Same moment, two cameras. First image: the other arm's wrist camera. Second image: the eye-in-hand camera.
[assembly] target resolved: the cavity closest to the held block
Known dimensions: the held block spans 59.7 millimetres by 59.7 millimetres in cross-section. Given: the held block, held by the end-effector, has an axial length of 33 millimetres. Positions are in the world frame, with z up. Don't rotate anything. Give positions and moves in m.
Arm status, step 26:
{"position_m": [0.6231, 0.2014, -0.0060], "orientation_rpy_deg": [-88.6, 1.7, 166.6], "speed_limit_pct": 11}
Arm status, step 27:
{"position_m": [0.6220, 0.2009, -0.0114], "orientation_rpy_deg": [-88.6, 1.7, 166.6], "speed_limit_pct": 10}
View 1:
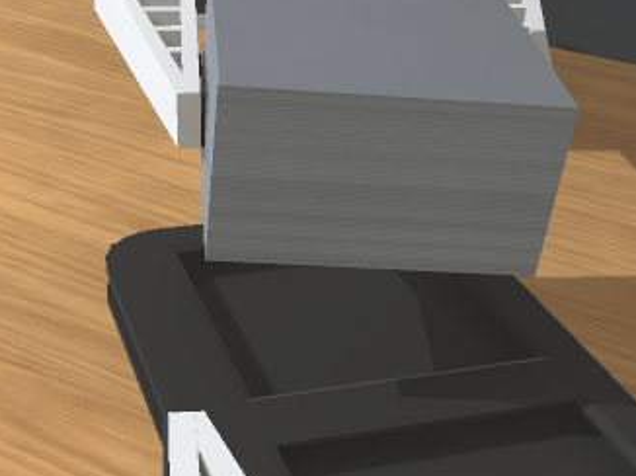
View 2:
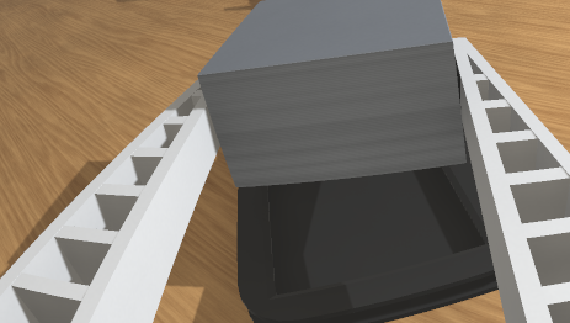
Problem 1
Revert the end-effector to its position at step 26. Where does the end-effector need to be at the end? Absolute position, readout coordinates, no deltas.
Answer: [0.6231, 0.2014, -0.0060]
